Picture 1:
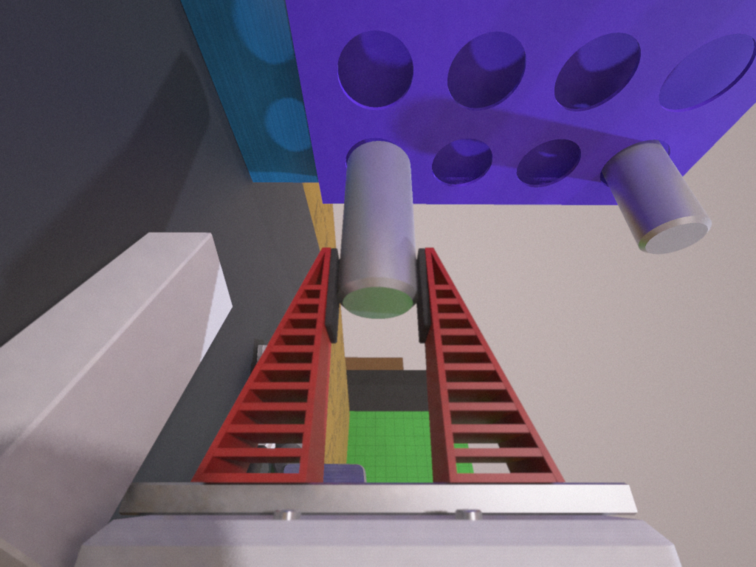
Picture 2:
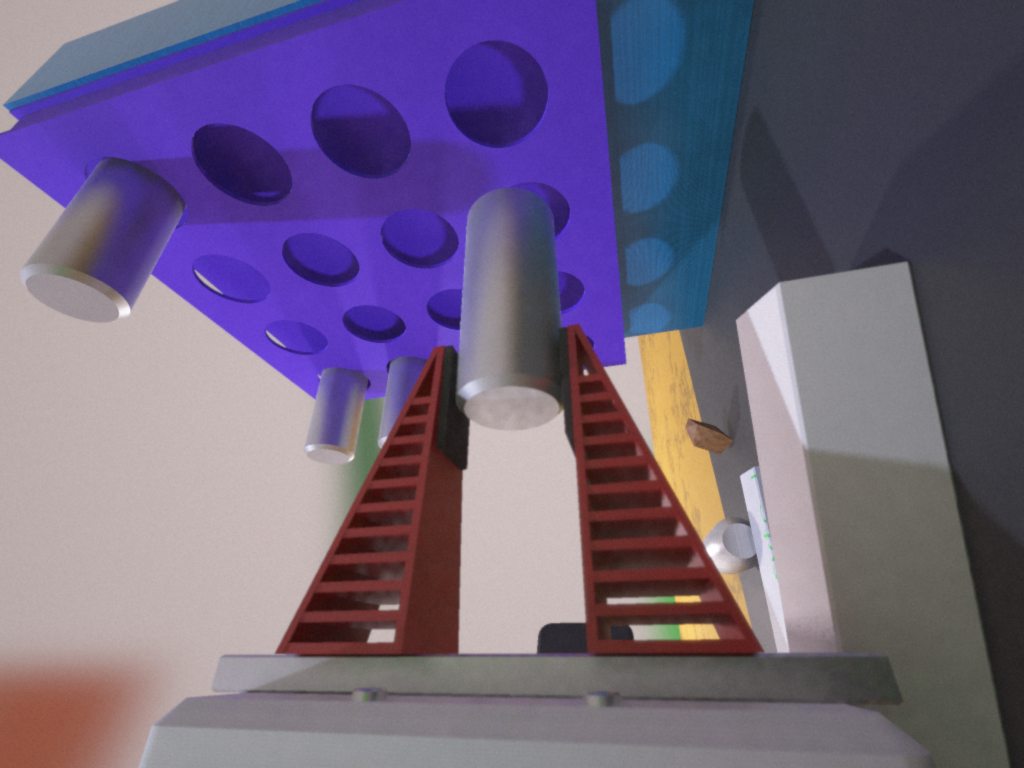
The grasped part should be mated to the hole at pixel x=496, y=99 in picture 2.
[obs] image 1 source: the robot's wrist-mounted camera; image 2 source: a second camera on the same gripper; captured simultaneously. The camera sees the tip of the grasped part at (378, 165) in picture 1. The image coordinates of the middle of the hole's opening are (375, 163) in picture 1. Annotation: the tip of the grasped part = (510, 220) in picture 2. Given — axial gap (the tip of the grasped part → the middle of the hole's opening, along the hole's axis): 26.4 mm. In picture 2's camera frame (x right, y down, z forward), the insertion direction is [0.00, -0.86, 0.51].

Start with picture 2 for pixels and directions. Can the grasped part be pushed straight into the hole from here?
Not yet. Move the grasped part 4.5 mm to the left and 20.9 mm toward the viewer. Then push it straight in.
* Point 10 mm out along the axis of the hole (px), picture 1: (375, 177)
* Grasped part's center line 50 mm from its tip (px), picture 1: (378, 267)
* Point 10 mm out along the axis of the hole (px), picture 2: (496, 119)
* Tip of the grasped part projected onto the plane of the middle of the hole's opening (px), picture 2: (510, 165)
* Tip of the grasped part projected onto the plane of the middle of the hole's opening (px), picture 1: (378, 125)
